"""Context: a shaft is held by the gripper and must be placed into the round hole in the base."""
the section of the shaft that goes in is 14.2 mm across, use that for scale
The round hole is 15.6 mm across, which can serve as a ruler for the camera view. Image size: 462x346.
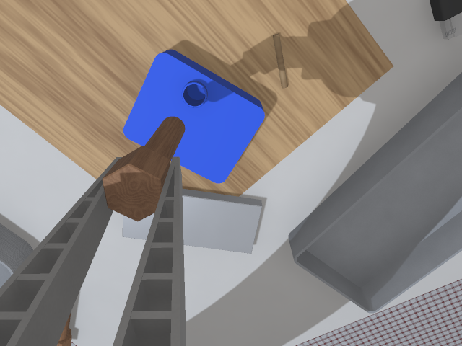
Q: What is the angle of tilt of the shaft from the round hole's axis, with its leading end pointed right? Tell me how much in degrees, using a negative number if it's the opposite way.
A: 0
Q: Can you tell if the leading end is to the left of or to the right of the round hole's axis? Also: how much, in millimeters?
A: left, 8.0 mm
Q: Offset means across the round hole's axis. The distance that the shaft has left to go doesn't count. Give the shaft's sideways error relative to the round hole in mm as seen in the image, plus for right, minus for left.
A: -8.0 mm
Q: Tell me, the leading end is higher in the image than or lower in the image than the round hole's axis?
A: lower
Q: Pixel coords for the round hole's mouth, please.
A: (194, 95)
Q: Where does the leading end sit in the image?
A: (173, 127)
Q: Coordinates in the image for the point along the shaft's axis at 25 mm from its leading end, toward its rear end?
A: (165, 141)
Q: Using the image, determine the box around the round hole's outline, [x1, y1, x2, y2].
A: [183, 84, 205, 106]
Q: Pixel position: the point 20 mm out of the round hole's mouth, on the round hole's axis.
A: (190, 101)
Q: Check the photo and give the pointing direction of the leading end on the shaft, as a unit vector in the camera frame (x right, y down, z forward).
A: [0.01, -0.42, 0.91]
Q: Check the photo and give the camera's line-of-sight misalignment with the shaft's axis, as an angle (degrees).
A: 20 deg
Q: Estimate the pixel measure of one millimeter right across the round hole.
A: 1.4
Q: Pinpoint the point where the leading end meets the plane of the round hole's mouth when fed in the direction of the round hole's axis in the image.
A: (184, 109)
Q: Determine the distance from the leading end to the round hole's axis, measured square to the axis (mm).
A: 12.8 mm
